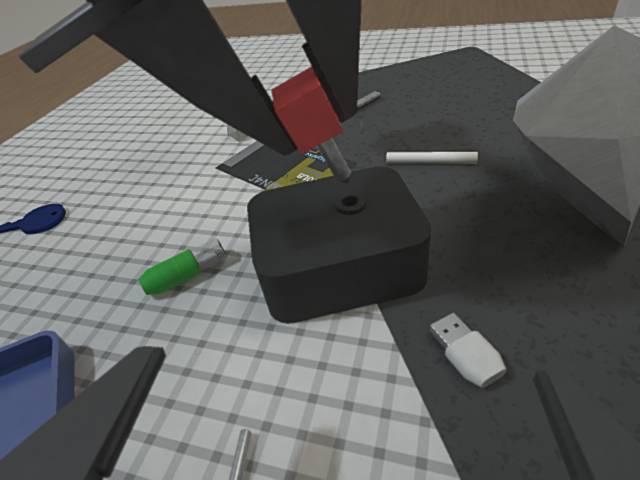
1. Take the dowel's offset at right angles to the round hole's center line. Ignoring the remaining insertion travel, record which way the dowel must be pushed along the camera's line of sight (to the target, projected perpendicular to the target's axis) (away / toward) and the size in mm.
Toward, 2.2 mm

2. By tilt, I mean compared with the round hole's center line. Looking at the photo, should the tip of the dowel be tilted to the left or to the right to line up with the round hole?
To the left.

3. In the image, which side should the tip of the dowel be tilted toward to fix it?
Left

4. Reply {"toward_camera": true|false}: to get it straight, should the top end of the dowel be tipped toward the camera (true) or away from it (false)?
{"toward_camera": false}

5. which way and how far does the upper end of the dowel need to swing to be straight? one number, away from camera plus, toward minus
+5°
